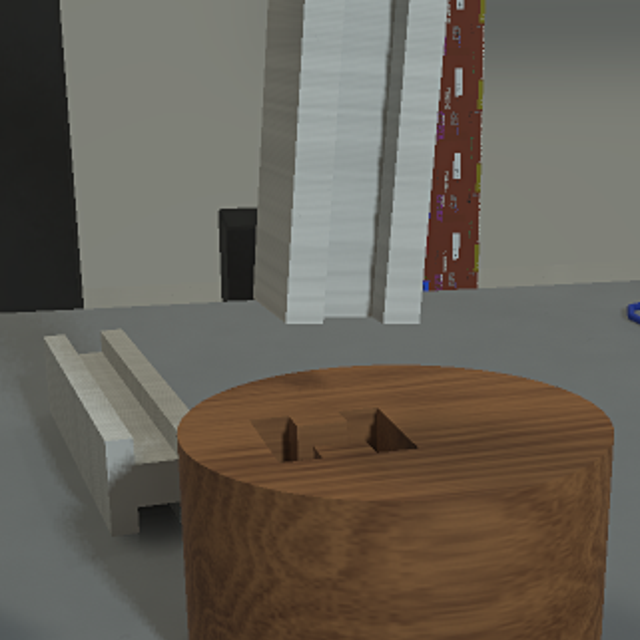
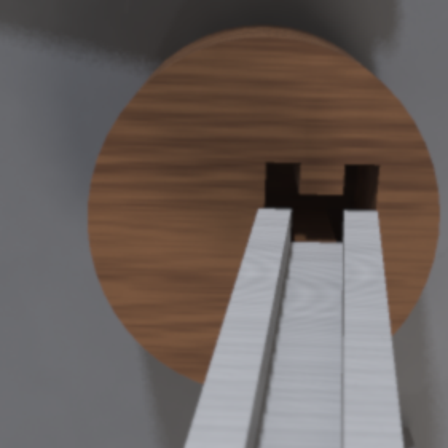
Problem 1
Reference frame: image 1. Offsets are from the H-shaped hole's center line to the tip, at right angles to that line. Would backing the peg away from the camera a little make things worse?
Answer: Yes

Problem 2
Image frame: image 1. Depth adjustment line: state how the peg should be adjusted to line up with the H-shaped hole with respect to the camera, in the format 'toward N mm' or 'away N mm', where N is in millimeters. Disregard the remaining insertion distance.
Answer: toward 5.5 mm

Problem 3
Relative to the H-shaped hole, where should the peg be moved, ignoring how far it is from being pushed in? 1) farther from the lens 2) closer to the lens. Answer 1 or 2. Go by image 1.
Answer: 2

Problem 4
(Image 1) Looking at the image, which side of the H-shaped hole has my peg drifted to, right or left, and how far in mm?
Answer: Right, 0.8 mm

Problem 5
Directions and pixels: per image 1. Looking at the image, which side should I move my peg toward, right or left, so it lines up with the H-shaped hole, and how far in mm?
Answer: Left, 0.8 mm

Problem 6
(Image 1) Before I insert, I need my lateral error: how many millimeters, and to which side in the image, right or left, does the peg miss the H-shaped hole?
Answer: 0.8 mm, right

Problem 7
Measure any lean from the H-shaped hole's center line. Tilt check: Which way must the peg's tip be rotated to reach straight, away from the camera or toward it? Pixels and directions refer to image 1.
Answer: The tip must be rotated 3.0° away from the camera.

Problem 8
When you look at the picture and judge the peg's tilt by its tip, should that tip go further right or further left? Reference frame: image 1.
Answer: The tip should go further right.

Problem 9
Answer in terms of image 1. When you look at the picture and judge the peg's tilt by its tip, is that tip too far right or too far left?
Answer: The tip is too far left.

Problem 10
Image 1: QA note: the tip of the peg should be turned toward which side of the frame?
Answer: Right
